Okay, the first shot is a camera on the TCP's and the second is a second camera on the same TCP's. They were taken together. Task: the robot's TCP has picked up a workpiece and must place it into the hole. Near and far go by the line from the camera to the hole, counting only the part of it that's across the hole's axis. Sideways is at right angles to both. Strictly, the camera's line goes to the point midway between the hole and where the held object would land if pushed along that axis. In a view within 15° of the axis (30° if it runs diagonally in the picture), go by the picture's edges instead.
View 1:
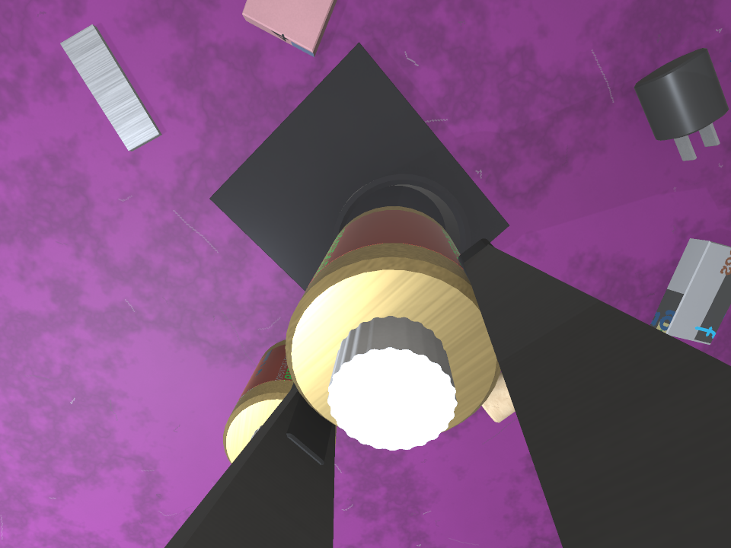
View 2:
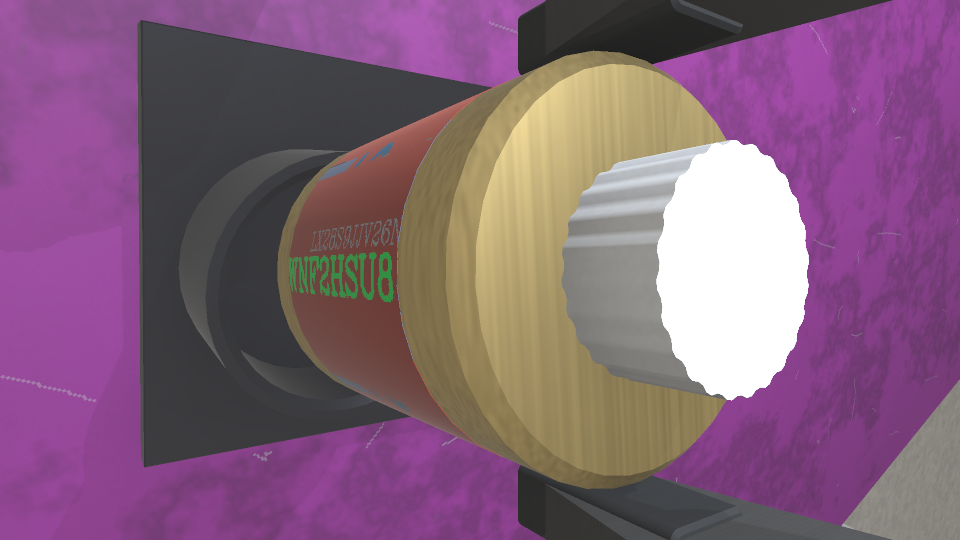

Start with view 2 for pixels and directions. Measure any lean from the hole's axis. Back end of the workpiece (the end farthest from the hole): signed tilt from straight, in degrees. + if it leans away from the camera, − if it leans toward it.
-5.6°
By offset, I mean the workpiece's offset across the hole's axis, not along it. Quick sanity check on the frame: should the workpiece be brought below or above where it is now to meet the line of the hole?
Below
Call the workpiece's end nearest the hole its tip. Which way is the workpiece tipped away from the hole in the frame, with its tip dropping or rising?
dropping
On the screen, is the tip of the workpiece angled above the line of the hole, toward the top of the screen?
No
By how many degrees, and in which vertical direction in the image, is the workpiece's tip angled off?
8.9° down
